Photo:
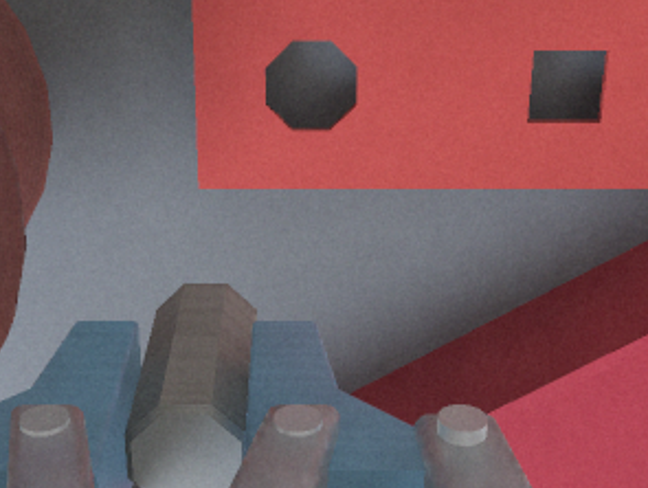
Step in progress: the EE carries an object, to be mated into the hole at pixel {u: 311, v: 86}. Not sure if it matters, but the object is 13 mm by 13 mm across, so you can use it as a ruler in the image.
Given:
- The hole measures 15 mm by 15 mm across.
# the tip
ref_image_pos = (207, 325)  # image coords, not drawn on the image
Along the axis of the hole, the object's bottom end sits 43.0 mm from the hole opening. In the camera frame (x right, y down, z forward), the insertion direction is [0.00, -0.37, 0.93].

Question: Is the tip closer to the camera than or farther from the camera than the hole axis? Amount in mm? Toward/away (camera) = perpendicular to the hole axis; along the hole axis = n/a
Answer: Farther, 21.6 mm

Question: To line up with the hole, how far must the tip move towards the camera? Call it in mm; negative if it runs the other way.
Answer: 21.6

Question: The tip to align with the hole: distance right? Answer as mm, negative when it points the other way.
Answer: 13.0

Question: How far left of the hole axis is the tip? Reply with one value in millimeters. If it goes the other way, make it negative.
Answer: 13.0
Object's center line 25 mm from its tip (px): (190, 434)
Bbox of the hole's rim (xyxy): [265, 41, 357, 130]
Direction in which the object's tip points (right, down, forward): [0.00, -0.38, 0.92]
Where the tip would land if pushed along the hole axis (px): (226, 205)
